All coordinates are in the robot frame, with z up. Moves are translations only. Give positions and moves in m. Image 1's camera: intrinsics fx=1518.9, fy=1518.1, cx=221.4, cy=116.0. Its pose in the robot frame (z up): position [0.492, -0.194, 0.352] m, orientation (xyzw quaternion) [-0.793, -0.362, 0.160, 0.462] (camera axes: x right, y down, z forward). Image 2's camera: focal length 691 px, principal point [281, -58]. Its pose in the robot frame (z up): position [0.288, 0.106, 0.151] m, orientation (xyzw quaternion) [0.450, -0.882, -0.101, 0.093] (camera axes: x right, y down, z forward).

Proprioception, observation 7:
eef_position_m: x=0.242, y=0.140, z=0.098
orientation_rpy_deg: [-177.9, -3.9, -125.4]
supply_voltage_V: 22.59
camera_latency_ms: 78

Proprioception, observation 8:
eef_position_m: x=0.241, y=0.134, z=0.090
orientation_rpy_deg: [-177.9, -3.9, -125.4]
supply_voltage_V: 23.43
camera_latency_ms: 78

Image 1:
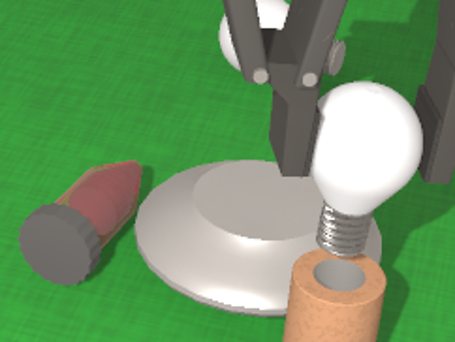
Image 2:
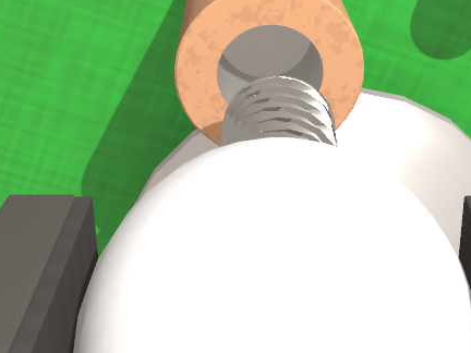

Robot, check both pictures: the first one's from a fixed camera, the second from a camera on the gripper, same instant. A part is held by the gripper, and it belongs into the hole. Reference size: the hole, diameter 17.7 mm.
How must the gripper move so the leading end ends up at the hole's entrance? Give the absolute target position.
x=0.243, y=0.133, z=0.079
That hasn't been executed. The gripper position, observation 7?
x=0.242, y=0.140, z=0.098
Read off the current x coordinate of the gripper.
0.241
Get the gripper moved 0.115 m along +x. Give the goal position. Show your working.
Now at x=0.241, y=0.134, z=0.090
Move by x=0.115, y=0.000, z=0.000
x: 0.241 + 0.115 = 0.356
y: 0.134 + 0.000 = 0.134
z: 0.090 + 0.000 = 0.090
Answer: x=0.356, y=0.134, z=0.090
